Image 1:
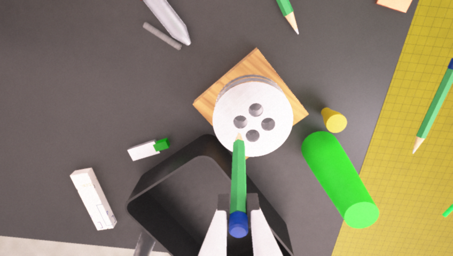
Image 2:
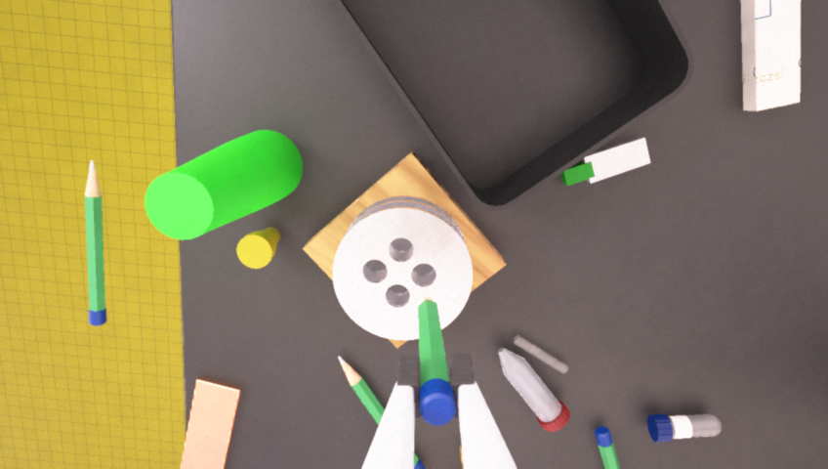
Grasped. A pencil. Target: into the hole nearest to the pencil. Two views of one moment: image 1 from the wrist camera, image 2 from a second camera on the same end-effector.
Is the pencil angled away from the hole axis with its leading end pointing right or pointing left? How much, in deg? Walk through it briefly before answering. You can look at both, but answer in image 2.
Leading end at (426, 295)
50 mm back along its center line: (430, 334)
If it were straight, that would be at (428, 345)
The difference has a component of 2.3 px right
At about 2.63 px/mm, that's 2.3 / 2.63 = 0.9 mm
Its back end leans asin(0.9 / 50) = 1° that way, so its leading end points left
So: 1 degree left
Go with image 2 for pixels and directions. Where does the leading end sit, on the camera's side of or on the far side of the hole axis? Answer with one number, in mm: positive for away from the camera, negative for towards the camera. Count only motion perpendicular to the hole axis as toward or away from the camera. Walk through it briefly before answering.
Image 2: leading end at (426, 295), hole at (423, 275)
Image 1: leading end at (239, 131), hole at (240, 122)
Let g be the gap along the axis, d the offset away from image 2's camera, and s the offset to the right in image 2
s ≈ 1.3 mm
In image 2 it looks 9.6 mm out along the axis: 0.34 g + 0.94 d - 0.01 s = 9.6
In image 1 it looks 7.7 mm out along the axis: 0.37 g - 0.93 d - 0.02 s = 7.7
Solving: g = 24.4 mm, d = 1.4 mm
So: 1.4
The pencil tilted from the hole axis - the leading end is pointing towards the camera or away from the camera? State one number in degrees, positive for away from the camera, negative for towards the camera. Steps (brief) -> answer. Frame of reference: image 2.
If it were straight, the pencil would be seen about 22° from end-on
It's seen about 17° from end-on
Its back end leans 22 - 17 = 5° towards the camera, so its leading end points away from the camera
So: 5
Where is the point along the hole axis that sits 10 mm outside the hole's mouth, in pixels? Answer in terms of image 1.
(240, 126)
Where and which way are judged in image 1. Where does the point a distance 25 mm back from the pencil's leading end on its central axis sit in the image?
(239, 147)
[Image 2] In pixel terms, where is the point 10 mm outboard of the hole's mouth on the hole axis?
(423, 282)
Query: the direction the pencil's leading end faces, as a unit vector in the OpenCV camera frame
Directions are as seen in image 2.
[0.01, -0.19, 0.98]
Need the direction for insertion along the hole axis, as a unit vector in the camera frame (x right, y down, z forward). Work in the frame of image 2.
[0.02, -0.28, 0.96]
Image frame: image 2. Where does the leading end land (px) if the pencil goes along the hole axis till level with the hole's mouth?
(426, 277)
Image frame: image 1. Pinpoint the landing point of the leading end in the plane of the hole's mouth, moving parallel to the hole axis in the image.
(238, 120)
